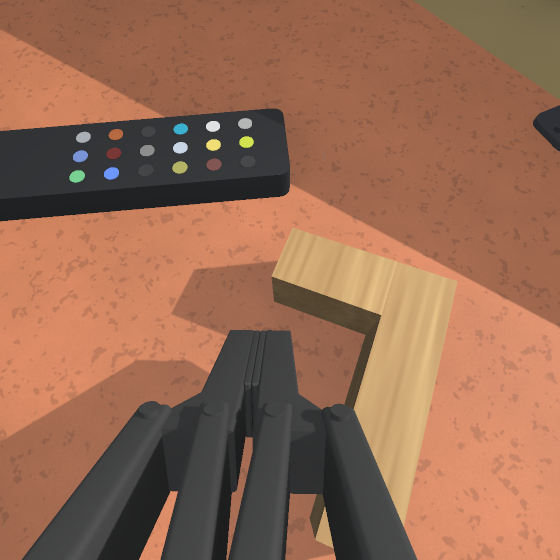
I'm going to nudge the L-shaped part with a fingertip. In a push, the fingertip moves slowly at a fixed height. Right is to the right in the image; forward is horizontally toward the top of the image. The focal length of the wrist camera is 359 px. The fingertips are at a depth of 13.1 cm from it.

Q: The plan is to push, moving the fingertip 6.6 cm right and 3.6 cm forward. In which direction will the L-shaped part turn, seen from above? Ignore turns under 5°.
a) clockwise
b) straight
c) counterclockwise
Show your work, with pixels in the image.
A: The push goes from (260, 353) to (427, 261).
In the image, it goes mostly right.
The center of mass is at (366, 359). Projected to the push's height, it's at (369, 355).
The push's line passes above the center of mass.
Pushing right, above the center of mass, turns it clockwise.
Answer: a
